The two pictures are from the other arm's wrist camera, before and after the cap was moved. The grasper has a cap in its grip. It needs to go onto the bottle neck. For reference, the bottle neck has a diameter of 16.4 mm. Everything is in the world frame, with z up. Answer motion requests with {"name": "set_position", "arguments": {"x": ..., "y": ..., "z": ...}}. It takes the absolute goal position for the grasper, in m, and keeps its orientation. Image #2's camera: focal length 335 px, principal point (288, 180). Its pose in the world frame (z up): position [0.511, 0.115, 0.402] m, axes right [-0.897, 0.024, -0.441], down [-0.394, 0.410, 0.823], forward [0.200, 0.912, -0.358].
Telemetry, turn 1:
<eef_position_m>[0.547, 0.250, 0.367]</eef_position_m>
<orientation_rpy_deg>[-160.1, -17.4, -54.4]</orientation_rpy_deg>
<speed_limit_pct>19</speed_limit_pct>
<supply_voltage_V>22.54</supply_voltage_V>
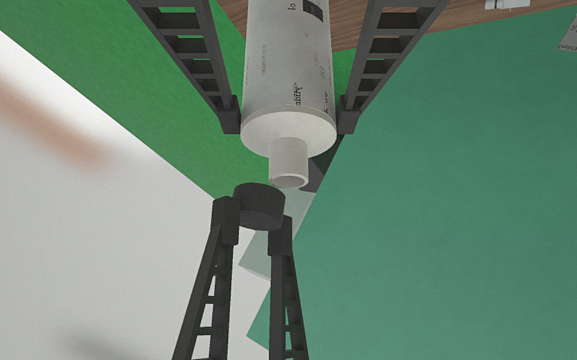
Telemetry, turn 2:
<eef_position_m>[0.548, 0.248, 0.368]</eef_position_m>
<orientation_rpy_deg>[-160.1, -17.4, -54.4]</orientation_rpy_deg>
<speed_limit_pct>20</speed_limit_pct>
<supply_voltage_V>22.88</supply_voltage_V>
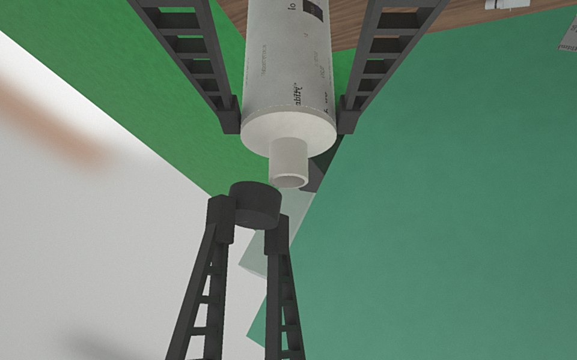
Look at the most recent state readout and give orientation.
[-160.1, -17.4, -54.4]
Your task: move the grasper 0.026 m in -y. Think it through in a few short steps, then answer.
Now at [0.548, 0.248, 0.368]
Move by [0.000, -0.026, 0.000]
x: 0.548 + 0.000 = 0.548
y: 0.248 - 0.026 = 0.222
z: 0.368 + 0.000 = 0.368
So: {"name": "set_position", "arguments": {"x": 0.548, "y": 0.222, "z": 0.368}}
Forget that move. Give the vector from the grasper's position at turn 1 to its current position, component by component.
[0.001, -0.002, 0.001]
